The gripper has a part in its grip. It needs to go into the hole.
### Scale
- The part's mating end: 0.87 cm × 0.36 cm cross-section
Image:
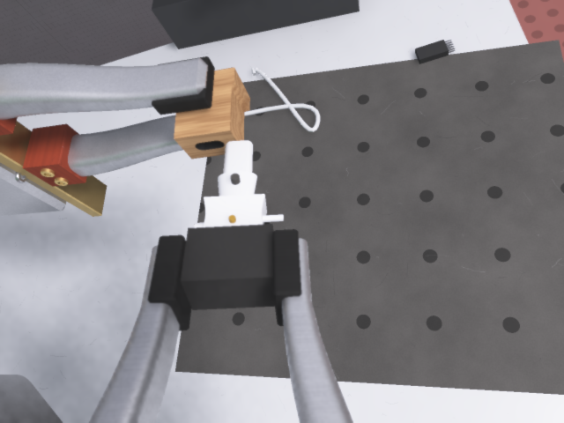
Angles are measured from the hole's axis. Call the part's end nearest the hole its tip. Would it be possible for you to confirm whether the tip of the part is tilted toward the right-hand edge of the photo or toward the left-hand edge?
It is tilted toward the right-hand edge.
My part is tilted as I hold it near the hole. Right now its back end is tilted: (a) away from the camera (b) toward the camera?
b
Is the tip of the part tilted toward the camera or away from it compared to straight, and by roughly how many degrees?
Away from the camera, 18°
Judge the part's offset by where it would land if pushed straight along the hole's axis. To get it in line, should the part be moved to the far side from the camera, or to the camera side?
To the far side from the camera, 3.6 mm.
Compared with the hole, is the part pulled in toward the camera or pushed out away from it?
Pulled in
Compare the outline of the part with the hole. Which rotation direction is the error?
Clockwise
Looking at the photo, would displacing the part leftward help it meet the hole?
Yes
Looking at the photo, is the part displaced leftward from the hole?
No
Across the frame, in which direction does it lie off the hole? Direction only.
right
